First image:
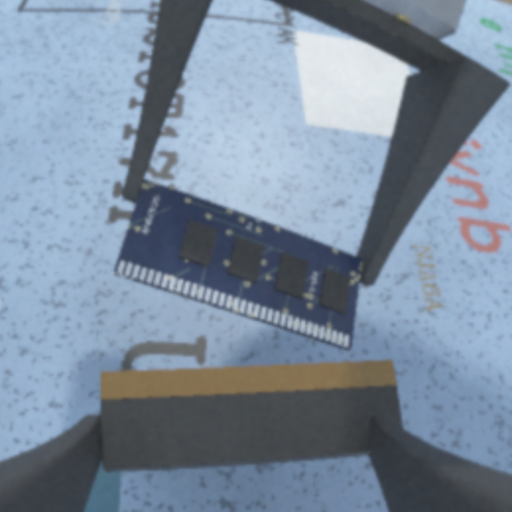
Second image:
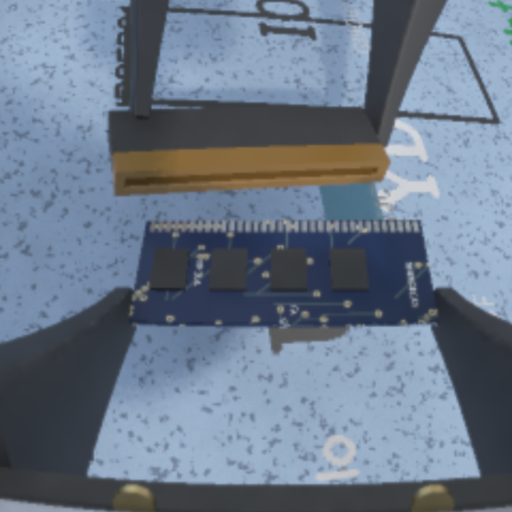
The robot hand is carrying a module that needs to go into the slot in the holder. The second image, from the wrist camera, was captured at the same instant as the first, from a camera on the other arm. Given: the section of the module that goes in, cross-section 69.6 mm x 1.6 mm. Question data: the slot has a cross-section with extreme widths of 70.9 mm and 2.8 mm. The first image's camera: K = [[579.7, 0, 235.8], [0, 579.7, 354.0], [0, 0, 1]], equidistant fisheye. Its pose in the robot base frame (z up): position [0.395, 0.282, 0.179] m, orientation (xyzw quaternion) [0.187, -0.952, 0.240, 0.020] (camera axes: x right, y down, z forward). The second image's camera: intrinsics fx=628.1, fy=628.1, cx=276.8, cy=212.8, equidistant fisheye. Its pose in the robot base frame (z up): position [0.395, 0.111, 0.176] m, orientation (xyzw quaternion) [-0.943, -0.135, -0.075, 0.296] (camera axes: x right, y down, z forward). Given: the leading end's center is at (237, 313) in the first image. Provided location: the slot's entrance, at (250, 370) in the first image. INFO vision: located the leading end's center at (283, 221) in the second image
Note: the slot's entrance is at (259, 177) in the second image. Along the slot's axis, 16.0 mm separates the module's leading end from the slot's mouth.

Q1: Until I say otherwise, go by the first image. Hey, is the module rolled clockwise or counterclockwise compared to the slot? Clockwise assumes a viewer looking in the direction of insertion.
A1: counterclockwise
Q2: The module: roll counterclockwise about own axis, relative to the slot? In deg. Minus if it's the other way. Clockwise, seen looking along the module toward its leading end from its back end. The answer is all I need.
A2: 12
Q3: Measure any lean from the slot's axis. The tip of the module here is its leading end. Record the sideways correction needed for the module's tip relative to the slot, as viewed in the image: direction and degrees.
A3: Right, 16°
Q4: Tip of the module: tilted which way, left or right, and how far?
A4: 16° to the left
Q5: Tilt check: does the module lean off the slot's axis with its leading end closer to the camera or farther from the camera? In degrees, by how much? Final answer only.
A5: 3 degrees closer
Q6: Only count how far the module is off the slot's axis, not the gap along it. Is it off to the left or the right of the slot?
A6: left
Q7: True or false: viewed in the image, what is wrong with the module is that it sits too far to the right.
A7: False
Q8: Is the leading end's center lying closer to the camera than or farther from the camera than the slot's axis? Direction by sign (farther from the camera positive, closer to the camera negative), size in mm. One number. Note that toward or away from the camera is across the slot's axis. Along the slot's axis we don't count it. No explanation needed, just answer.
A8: -1
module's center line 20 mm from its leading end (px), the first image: (251, 250)
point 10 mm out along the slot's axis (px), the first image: (247, 334)
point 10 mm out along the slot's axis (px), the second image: (269, 205)
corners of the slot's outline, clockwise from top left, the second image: (127, 180), (378, 168), (375, 175), (127, 187)
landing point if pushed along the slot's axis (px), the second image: (267, 176)
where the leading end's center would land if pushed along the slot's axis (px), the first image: (242, 370)
